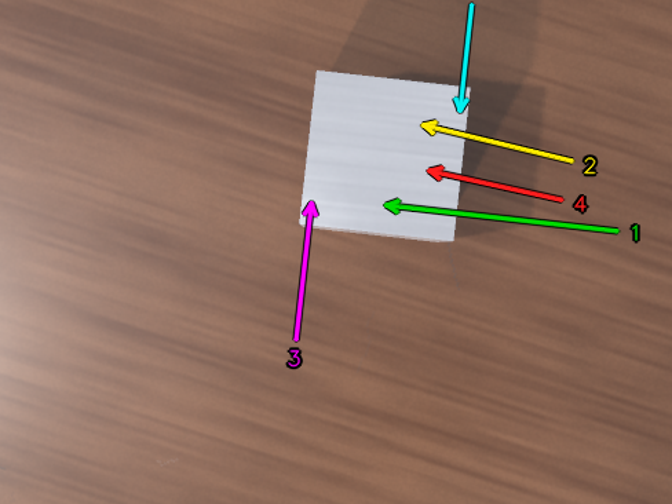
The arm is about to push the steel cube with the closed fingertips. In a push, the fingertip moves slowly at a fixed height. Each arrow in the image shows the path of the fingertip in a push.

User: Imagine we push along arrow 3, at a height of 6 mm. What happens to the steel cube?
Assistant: It slides, and turns clockwise by about 15° (seen from above).
